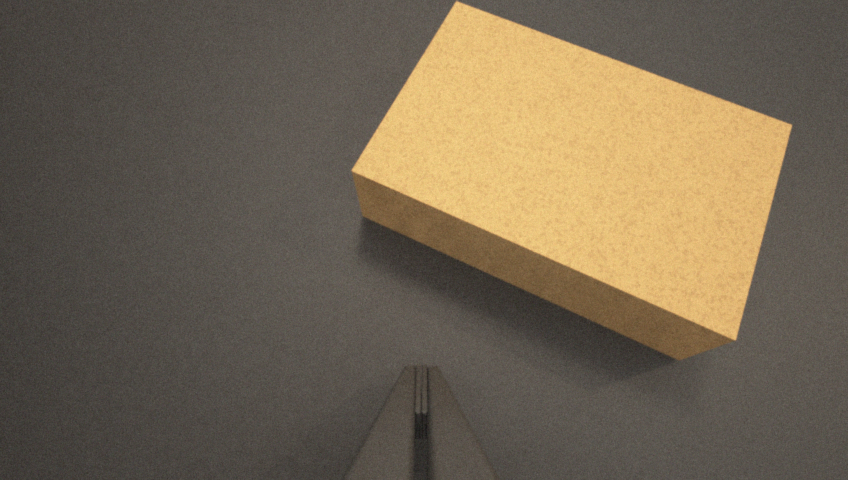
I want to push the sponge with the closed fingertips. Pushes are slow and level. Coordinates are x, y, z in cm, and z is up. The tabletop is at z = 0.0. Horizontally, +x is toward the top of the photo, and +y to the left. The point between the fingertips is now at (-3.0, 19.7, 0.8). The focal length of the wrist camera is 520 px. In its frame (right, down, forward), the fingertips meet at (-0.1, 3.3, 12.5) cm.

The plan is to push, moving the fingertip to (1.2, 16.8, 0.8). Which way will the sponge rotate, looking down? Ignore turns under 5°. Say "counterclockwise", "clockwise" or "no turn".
no turn

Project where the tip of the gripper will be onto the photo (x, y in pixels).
(529, 216)

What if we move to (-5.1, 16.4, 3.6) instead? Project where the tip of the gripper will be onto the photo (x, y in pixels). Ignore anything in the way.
(608, 478)
